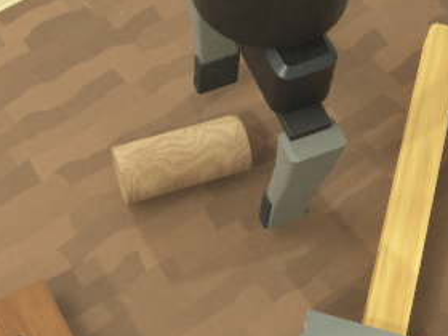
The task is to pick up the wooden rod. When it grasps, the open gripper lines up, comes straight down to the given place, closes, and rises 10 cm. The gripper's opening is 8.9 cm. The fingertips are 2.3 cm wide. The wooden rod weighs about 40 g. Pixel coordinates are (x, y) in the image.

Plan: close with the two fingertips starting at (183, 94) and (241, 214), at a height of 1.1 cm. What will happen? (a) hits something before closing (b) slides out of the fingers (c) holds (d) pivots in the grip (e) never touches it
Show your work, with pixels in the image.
Way in: clear.
The fingers overlap it by 2.3 cm from their tips.
Width at the pads: 3.3 cm
Once gripped, the pads press on it head-on.
Weight: about 40 g
Center of mass: (180, 158), 2.0 cm horizontally from the middle of where it's gripped
The pads can hold that.
Answer: c
